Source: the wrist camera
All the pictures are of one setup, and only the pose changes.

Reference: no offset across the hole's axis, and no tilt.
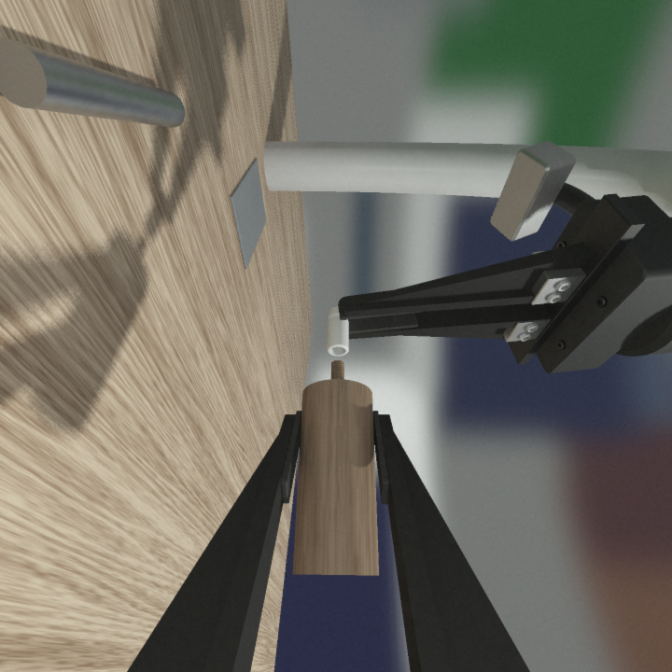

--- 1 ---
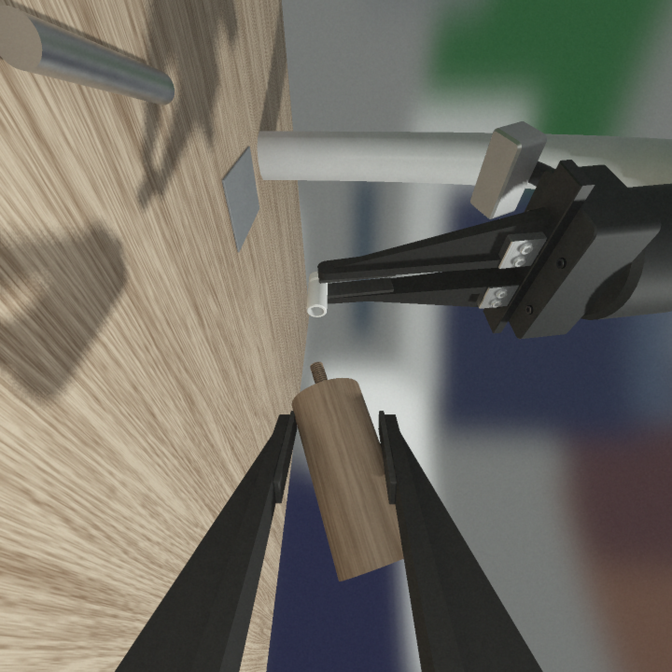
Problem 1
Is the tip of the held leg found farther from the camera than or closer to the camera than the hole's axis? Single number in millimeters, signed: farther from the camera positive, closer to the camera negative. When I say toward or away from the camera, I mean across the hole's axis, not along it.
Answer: 1.4

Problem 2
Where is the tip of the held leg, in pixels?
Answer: [316, 365]

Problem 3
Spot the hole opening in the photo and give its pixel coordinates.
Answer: [316, 311]

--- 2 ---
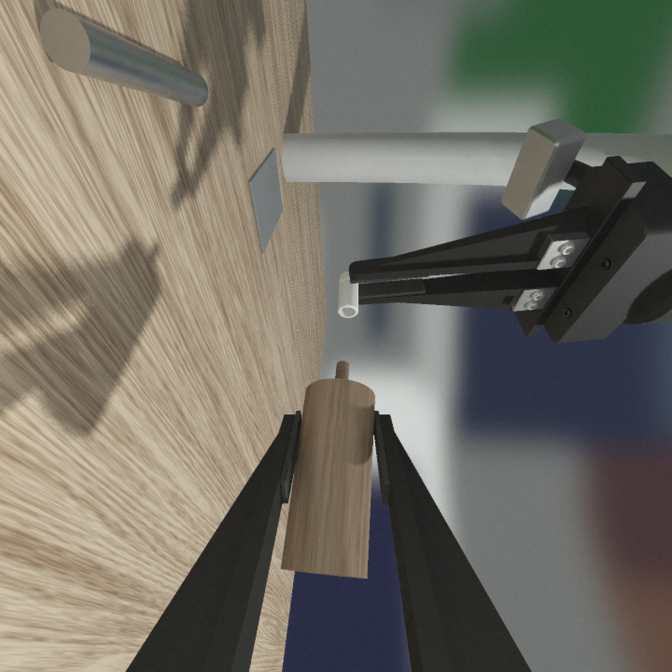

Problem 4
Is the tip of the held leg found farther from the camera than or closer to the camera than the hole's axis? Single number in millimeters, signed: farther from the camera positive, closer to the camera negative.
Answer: 4.0

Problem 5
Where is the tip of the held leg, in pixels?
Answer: [343, 363]

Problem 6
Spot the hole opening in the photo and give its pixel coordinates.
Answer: [347, 312]

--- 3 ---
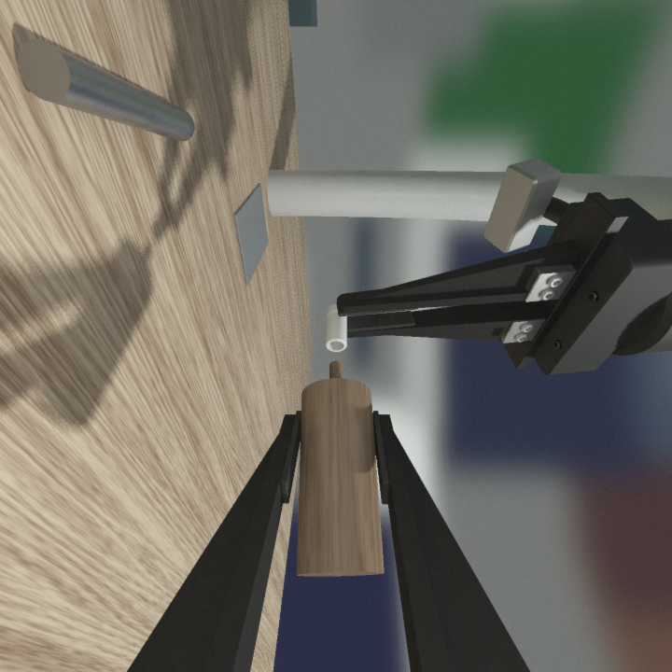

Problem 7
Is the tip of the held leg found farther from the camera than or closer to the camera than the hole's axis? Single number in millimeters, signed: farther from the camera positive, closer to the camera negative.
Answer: 1.6

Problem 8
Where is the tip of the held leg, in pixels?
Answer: [335, 364]

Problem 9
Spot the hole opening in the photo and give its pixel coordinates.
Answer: [336, 345]

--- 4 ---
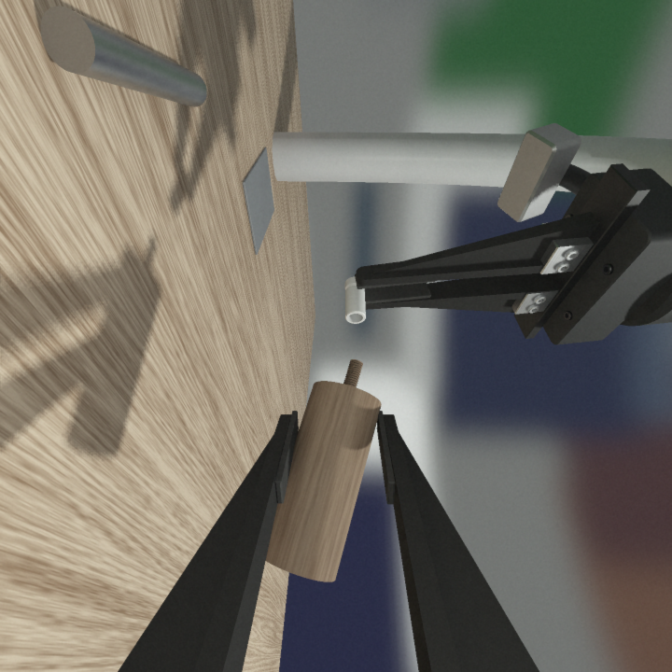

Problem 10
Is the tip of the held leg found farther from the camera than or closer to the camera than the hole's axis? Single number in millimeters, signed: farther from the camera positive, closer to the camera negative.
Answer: -1.3

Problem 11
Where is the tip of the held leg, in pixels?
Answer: [356, 362]

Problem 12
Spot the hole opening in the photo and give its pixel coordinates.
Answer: [355, 318]

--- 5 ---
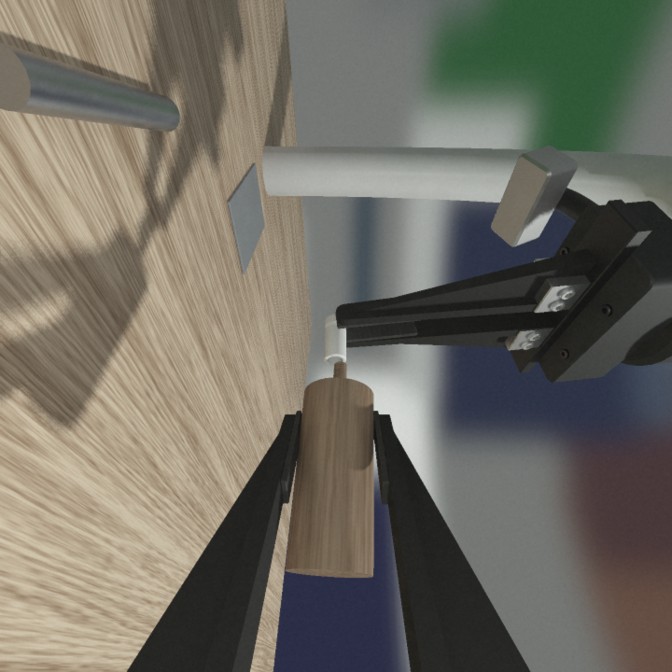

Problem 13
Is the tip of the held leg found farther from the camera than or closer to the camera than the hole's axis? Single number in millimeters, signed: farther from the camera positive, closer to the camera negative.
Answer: 3.2

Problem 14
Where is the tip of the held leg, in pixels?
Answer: [340, 364]

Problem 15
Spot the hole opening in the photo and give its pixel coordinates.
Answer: [335, 360]

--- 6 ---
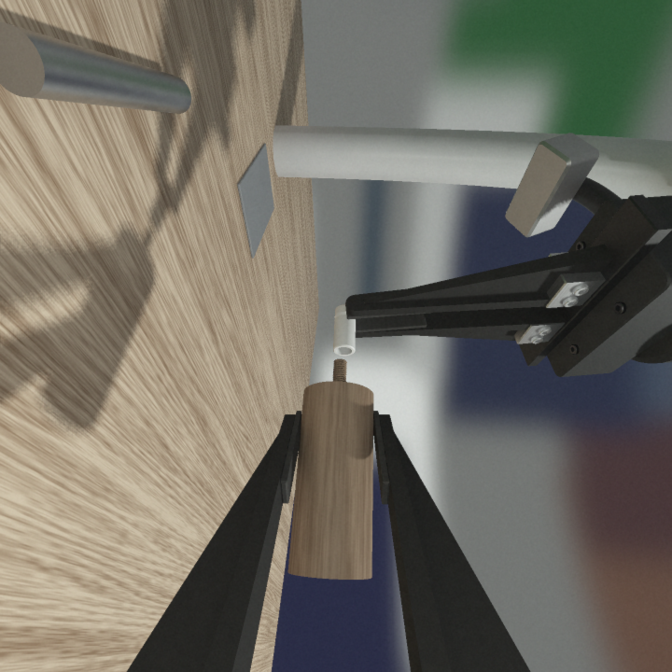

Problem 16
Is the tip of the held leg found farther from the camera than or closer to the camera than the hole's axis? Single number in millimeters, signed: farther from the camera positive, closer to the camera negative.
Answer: 0.7

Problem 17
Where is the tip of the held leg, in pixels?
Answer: [340, 361]

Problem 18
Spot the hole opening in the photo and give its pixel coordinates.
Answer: [344, 351]

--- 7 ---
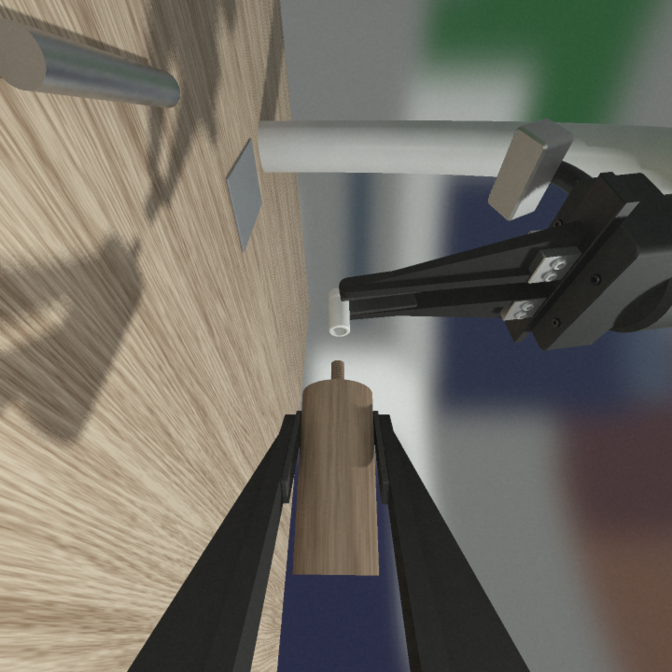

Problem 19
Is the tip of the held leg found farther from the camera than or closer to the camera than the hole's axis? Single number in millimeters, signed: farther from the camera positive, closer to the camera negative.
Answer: 1.2

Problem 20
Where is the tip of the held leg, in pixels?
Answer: [337, 363]

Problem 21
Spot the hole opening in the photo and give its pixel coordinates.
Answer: [339, 331]
